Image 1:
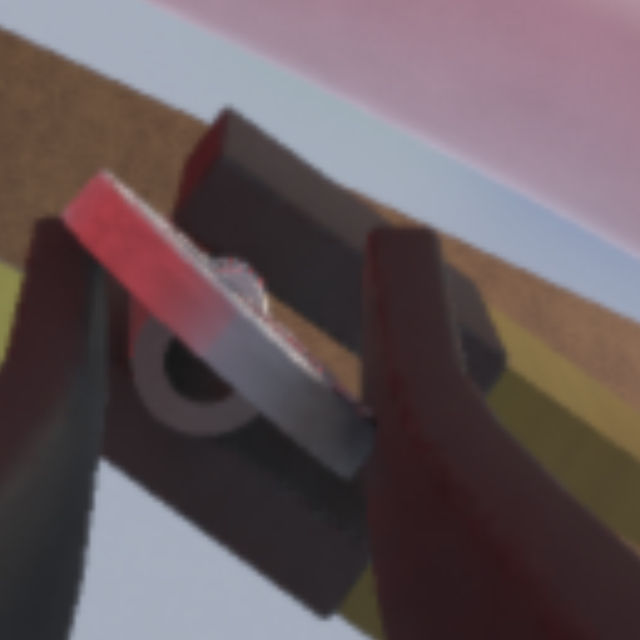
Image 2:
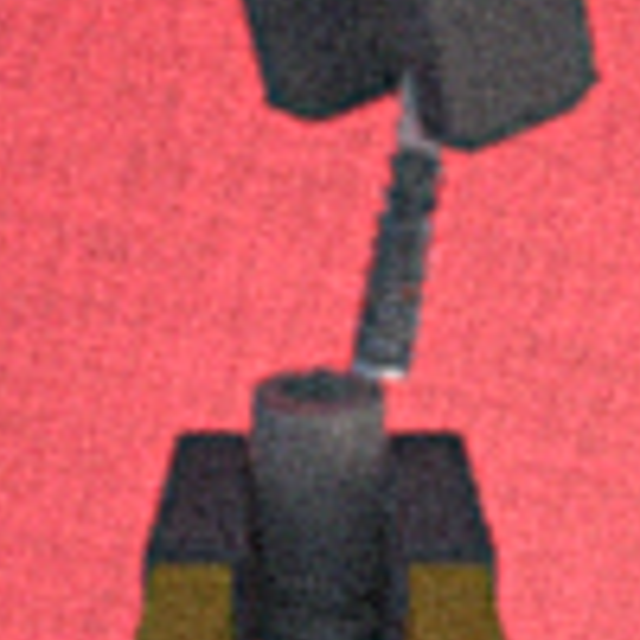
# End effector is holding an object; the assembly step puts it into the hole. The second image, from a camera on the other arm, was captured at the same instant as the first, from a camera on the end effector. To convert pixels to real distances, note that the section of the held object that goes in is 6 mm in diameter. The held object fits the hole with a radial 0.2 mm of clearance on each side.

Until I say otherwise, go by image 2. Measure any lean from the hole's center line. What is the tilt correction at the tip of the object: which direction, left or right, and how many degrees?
Right, 10°
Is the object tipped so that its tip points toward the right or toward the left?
Its tip points toward the left.
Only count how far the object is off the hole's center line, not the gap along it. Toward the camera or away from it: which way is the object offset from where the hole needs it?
Away
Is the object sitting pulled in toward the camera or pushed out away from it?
Pushed out away from the camera, 1.9 mm.
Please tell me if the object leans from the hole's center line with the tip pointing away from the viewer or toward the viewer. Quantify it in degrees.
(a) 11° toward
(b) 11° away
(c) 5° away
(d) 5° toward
a
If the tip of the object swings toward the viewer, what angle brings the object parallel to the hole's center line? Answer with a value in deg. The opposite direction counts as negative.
-11
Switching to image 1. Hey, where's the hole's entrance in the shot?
(205, 362)
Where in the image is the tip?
(224, 298)
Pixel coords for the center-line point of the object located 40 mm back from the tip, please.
(222, 330)
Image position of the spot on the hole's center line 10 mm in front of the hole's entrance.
(211, 409)
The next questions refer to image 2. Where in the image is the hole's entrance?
(318, 389)
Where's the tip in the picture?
(379, 371)
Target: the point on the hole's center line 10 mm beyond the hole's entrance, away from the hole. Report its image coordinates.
(317, 271)
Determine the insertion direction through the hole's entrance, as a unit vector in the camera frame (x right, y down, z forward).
[0.01, 0.90, 0.43]
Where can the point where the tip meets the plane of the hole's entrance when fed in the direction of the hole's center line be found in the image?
(379, 381)
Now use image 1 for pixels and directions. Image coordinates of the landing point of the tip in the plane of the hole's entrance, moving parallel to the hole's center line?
(223, 294)
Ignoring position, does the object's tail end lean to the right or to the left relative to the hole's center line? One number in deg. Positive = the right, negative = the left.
-1
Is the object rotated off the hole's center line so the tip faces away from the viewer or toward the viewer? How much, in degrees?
Away, 15°
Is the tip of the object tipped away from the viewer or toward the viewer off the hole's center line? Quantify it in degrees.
Away, 15°
